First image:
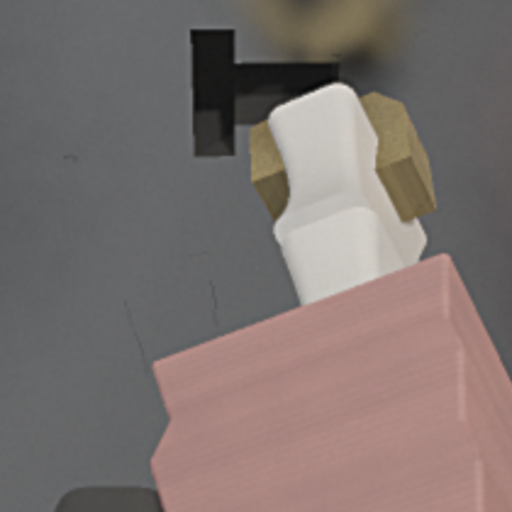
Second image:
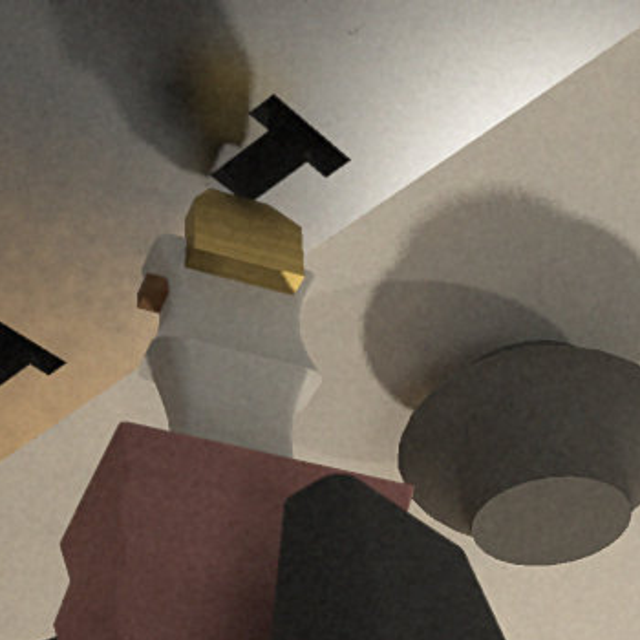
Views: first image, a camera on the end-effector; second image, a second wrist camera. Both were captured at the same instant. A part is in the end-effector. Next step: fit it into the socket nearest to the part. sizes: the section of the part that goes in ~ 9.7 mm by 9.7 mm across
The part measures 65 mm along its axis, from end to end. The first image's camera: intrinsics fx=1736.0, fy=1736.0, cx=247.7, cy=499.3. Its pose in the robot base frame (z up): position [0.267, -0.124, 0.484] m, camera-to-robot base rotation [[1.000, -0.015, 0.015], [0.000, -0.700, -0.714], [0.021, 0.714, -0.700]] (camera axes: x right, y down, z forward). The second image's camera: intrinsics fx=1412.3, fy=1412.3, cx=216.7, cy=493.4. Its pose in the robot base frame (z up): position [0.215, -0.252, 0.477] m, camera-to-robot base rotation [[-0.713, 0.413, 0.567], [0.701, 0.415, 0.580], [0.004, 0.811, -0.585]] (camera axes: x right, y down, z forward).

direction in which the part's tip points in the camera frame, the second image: [0.00, -0.81, 0.59]
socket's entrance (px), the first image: (265, 94)
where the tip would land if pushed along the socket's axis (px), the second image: (227, 191)
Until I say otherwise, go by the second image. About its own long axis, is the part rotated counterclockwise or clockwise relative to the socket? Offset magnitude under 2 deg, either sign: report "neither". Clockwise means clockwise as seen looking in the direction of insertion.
counterclockwise
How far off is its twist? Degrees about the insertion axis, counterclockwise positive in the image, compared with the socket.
+25
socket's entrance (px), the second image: (270, 159)
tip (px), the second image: (228, 218)
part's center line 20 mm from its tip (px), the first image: (363, 311)
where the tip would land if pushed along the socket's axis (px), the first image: (340, 94)
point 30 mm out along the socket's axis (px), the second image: (280, 427)
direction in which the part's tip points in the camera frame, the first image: [-0.02, -0.71, 0.70]
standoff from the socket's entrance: 3.5 mm
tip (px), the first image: (343, 122)
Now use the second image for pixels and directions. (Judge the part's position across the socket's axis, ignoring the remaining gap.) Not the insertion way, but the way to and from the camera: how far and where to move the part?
3.5 mm closer to the camera
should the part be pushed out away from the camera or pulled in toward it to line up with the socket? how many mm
pulled in toward the camera, 3.5 mm
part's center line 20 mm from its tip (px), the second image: (230, 392)
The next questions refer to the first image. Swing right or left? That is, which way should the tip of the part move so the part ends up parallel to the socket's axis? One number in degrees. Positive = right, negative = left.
0
